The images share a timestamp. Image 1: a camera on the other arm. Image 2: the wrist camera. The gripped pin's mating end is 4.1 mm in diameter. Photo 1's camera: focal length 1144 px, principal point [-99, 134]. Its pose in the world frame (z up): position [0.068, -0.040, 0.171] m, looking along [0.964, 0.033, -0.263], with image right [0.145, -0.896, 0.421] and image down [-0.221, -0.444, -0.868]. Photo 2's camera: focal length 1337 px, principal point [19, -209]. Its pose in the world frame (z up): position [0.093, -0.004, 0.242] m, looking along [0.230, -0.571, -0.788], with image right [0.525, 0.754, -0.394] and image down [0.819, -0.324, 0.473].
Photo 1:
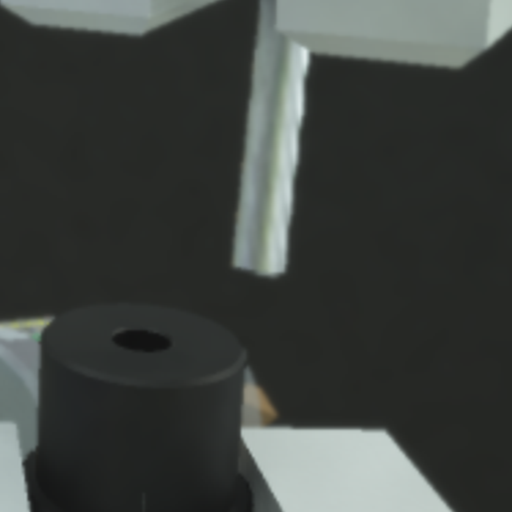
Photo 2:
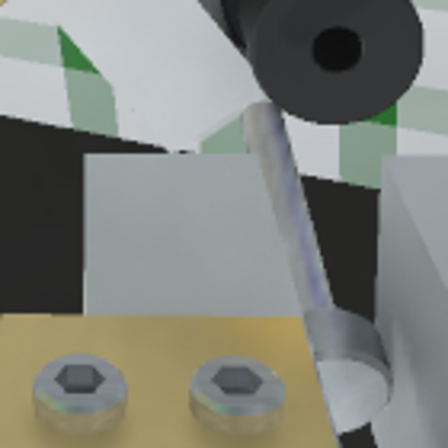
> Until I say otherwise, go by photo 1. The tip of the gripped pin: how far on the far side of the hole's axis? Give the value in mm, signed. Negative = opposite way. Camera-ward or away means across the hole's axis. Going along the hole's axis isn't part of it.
-0.5

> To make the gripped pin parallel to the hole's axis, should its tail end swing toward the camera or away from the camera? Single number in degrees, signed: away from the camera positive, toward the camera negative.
-13

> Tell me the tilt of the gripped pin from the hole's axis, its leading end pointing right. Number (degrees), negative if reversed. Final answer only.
-2
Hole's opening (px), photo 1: [141, 338]
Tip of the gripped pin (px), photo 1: [257, 272]
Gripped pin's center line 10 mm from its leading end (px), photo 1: [271, 148]
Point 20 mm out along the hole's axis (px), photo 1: [155, 104]
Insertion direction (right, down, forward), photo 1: [-0.01, 0.97, 0.22]
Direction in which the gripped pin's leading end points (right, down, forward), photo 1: [-0.10, 0.99, 0.02]
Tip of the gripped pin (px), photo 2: [260, 114]
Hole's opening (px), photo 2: [337, 50]
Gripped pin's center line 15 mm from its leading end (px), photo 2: [291, 241]
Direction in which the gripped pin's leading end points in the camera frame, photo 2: [-0.02, -0.50, 0.87]
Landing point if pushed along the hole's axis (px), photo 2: [251, 77]
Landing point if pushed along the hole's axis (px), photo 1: [251, 353]
